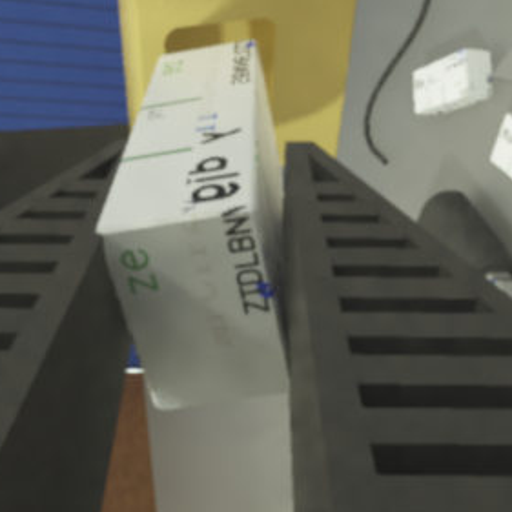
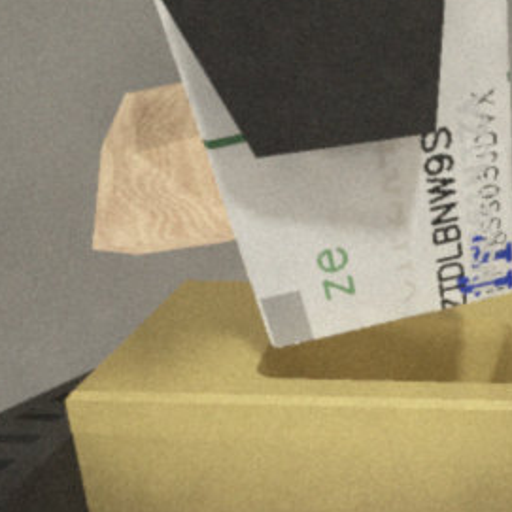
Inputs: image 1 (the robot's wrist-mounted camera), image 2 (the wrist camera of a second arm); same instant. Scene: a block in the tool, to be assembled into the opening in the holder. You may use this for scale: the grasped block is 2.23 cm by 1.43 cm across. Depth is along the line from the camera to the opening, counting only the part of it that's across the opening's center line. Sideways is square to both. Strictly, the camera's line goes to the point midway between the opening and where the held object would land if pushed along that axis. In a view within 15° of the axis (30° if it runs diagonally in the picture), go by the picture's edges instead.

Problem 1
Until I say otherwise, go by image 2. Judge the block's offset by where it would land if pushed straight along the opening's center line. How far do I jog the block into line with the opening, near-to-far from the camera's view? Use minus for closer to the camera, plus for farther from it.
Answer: +1.8 mm

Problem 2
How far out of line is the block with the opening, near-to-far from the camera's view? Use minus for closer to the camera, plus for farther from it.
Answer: -1.8 mm

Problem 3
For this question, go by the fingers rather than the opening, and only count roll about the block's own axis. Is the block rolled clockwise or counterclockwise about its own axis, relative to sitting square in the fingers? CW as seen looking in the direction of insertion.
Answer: Counterclockwise

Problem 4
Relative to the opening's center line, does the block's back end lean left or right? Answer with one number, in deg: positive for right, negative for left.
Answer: -9

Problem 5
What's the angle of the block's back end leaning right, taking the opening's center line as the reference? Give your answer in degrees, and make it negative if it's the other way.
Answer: -9

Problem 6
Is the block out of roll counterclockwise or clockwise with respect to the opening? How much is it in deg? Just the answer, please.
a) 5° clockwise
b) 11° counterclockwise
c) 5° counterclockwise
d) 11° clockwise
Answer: b

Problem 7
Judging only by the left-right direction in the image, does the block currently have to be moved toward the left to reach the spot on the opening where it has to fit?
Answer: No

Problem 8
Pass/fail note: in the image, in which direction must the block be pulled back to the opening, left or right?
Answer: Right

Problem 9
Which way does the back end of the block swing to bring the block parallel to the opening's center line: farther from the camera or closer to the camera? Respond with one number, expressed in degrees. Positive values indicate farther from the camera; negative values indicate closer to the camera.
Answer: 18
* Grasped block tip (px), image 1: (222, 117)
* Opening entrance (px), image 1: (221, 96)
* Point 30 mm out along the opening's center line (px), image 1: (284, 217)
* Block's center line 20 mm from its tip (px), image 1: (215, 184)
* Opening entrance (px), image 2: (393, 345)
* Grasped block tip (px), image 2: (382, 279)
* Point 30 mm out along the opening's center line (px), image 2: (398, 12)
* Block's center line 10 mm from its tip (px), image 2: (364, 182)
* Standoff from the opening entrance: 7.5 mm
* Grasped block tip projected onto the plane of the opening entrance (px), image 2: (382, 352)
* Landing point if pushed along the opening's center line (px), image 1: (210, 92)

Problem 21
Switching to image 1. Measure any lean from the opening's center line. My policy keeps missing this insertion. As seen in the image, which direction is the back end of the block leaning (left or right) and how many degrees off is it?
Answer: Left, 13 degrees
